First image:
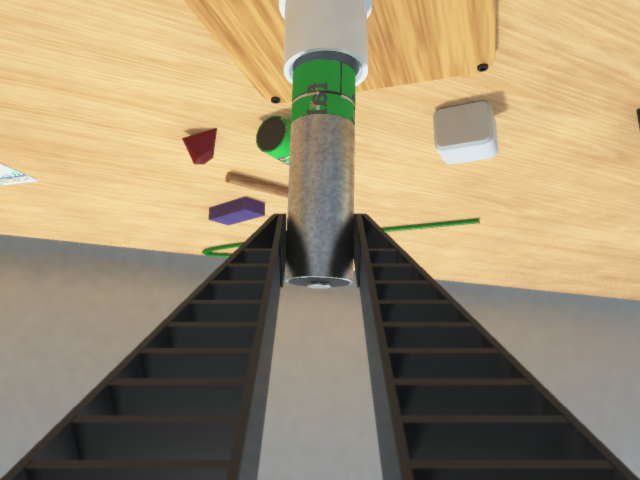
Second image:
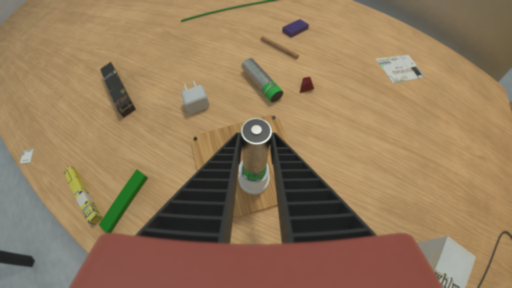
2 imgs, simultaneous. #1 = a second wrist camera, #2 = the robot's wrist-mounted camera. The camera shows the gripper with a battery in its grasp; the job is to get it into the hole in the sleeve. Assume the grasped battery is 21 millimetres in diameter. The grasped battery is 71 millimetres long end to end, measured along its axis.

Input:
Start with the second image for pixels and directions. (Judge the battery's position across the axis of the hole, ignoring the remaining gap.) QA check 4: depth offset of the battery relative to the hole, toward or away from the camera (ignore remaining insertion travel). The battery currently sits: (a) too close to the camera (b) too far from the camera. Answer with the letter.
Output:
a

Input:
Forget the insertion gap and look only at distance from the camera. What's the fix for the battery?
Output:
Move it away from the camera.

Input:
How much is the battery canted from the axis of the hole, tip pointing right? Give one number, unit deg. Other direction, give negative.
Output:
-2

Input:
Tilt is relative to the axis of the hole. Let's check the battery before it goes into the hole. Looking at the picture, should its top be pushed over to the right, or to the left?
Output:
Left

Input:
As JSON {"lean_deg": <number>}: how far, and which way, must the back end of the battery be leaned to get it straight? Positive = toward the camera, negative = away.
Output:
{"lean_deg": 2}

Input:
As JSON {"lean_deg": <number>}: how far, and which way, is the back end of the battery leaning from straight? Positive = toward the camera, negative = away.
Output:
{"lean_deg": -2}

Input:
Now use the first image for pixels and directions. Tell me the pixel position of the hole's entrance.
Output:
(325, 72)

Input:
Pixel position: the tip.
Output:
(324, 75)

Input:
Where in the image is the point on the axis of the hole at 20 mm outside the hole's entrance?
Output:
(326, 126)

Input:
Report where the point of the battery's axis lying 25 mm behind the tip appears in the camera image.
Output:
(322, 145)

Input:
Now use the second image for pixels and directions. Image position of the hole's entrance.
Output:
(253, 169)

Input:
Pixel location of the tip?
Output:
(254, 169)

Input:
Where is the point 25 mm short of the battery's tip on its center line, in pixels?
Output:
(255, 158)

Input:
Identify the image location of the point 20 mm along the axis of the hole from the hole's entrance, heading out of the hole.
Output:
(253, 161)

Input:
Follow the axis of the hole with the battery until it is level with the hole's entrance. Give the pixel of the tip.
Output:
(254, 170)

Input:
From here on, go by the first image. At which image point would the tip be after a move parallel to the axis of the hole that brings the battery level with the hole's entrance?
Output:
(324, 69)
